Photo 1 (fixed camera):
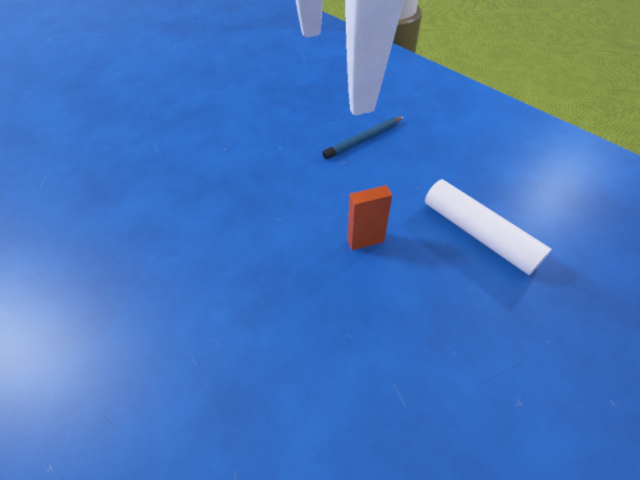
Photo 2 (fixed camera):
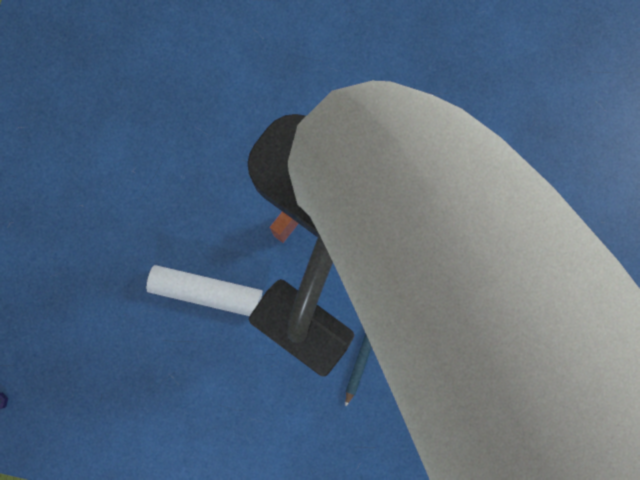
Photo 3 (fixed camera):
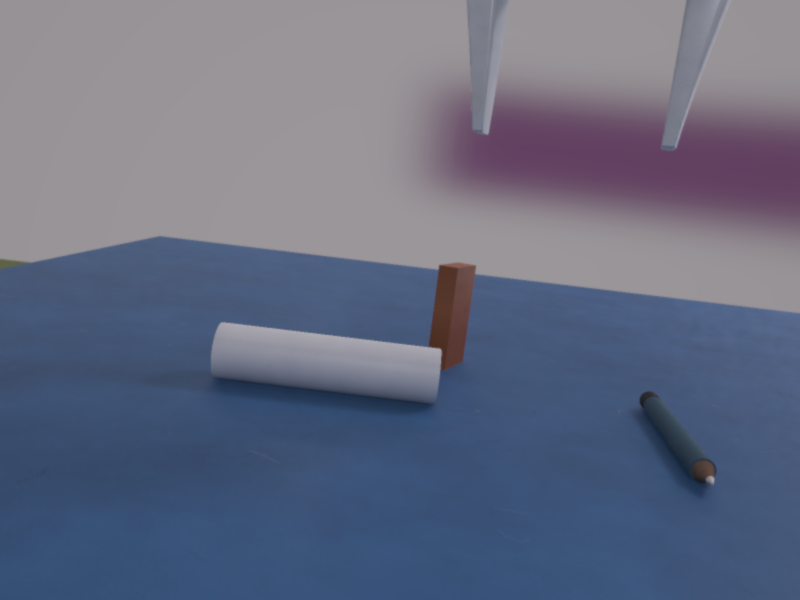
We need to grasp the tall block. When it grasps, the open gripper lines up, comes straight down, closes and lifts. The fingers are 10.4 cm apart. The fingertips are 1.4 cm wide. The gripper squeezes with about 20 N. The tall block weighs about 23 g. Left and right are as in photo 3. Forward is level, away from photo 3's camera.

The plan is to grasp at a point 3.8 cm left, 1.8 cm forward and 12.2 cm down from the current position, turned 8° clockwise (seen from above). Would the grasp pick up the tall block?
Yes.
